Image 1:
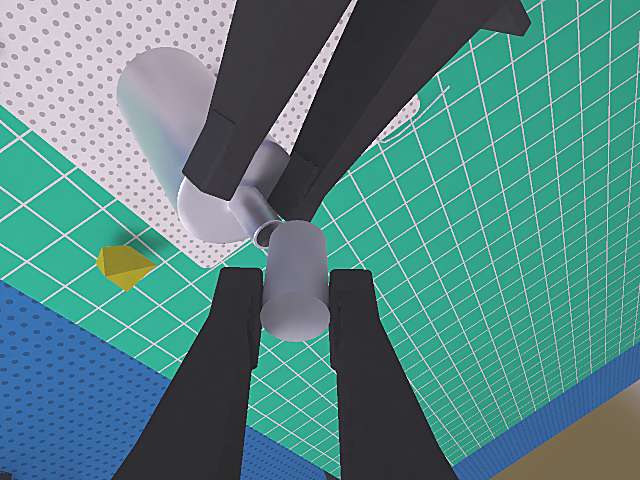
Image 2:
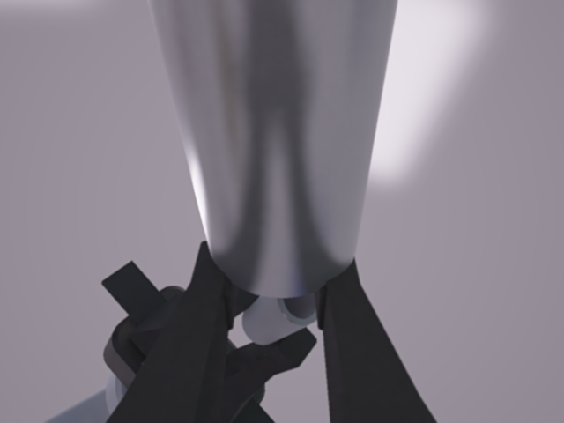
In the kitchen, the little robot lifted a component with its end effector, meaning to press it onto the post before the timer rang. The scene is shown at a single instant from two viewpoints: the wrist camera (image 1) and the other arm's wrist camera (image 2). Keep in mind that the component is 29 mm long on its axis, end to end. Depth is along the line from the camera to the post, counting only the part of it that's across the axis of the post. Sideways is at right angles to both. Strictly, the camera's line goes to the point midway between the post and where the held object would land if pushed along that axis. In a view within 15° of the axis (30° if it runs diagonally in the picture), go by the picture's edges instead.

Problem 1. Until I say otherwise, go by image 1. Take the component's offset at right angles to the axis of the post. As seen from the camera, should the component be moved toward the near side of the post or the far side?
near
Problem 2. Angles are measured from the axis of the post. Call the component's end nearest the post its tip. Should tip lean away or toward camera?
toward
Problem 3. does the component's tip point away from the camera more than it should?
yes
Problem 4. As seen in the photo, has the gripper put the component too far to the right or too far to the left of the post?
It has put it too far to the right.
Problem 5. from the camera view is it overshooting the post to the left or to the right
to the right
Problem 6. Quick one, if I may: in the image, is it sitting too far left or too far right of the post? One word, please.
right
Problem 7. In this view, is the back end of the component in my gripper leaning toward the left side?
Yes
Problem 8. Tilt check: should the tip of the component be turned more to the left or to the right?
left
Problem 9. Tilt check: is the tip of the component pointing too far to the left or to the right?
right
